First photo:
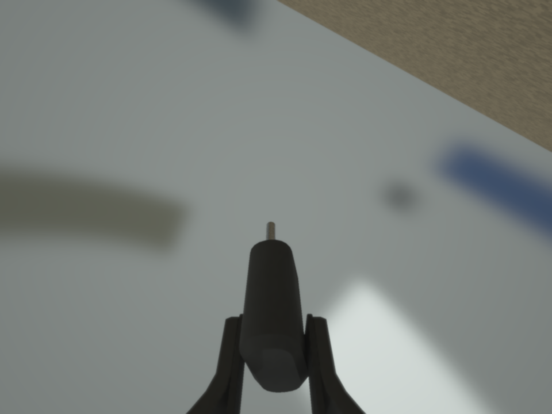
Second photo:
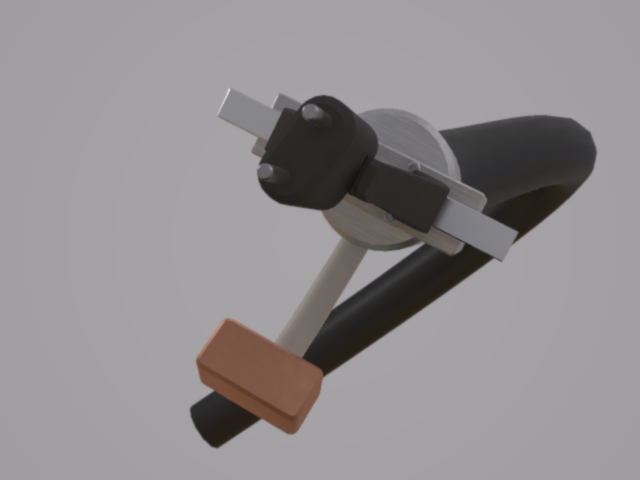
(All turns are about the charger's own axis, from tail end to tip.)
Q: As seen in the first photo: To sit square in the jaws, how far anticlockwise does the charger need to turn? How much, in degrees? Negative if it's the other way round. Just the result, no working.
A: -11.5

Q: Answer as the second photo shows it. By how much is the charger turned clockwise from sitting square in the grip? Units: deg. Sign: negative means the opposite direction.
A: 11.5

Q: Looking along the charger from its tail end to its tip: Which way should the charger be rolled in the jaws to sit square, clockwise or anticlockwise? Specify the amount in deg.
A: 11.5° clockwise
